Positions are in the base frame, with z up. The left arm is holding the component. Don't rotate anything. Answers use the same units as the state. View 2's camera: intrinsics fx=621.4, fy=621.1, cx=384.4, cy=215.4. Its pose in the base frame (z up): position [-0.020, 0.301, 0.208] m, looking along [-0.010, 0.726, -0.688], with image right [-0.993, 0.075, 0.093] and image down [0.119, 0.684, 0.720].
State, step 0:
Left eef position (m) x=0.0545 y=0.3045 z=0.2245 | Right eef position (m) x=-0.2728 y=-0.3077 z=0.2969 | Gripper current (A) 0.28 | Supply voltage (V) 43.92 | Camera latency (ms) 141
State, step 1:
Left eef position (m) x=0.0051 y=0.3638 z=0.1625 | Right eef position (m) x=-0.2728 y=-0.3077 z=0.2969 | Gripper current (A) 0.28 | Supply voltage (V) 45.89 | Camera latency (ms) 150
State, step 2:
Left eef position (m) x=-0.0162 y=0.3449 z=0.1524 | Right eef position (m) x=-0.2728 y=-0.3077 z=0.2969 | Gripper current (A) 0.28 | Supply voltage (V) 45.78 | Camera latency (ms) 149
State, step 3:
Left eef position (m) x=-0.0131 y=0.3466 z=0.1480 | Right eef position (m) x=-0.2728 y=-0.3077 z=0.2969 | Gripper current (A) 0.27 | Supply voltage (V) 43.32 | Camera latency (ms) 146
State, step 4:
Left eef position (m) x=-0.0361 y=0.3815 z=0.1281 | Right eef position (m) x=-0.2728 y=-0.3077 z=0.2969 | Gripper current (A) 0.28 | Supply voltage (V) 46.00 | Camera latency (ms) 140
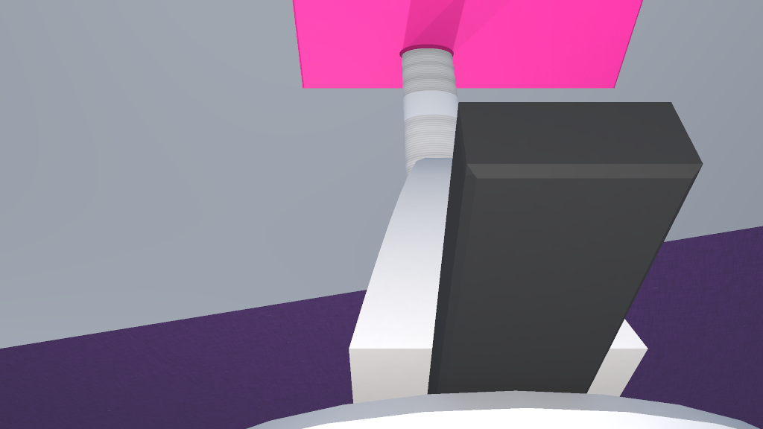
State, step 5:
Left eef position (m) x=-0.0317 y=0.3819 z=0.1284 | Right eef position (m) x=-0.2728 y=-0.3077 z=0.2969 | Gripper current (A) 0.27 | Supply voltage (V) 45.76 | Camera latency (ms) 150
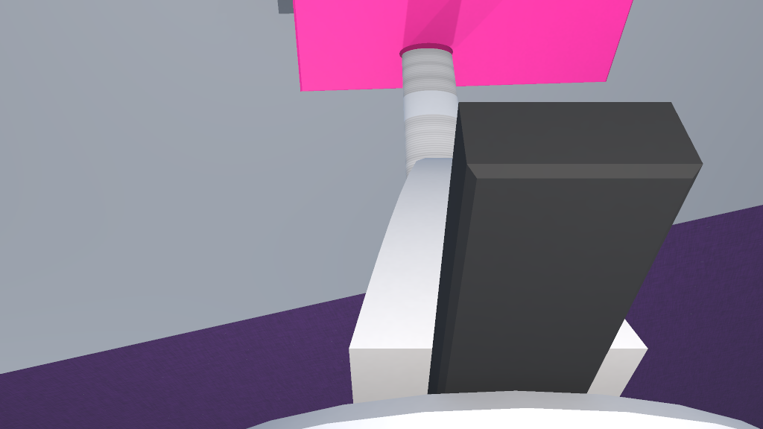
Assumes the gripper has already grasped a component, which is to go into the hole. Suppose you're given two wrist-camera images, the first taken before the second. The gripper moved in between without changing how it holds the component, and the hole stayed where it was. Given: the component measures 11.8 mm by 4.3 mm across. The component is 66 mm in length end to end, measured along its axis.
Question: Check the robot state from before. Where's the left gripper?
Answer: x=-0.0317 y=0.3819 z=0.1284
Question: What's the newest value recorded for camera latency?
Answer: 150 ms
